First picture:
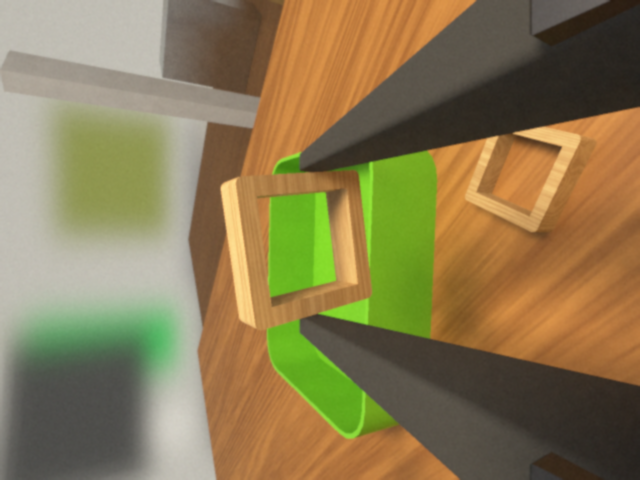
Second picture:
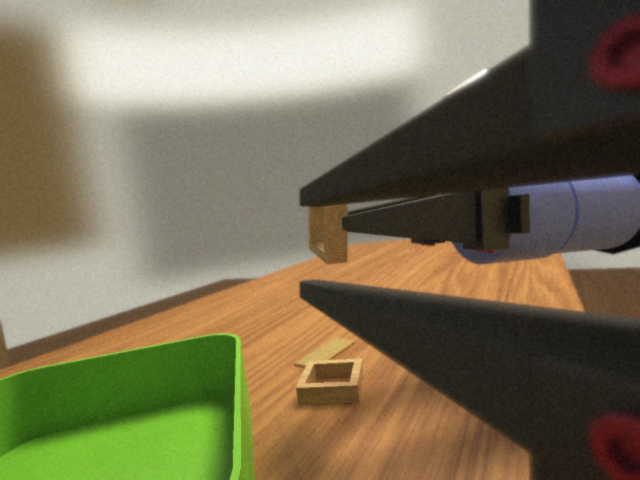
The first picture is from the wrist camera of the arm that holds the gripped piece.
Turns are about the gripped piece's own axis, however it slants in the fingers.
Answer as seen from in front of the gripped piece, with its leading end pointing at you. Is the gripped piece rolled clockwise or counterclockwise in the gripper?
Clockwise
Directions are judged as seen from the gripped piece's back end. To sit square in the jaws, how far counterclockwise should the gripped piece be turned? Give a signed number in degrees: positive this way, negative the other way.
-8
